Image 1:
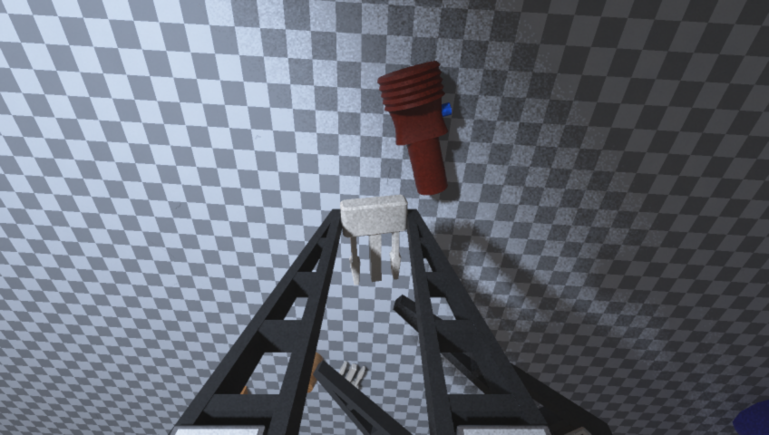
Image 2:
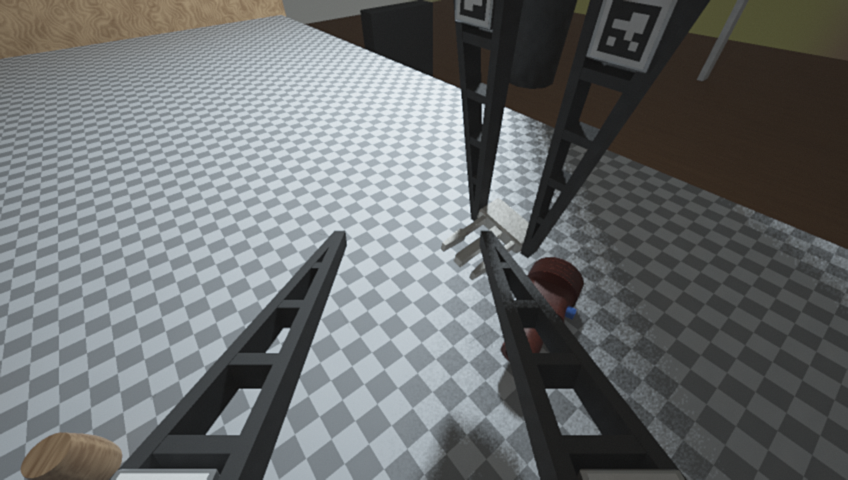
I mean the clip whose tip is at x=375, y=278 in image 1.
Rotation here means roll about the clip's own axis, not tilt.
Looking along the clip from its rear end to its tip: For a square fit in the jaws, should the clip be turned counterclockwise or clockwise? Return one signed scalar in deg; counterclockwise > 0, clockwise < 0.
-11

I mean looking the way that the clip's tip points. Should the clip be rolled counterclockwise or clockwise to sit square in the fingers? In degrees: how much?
Clockwise, 11°
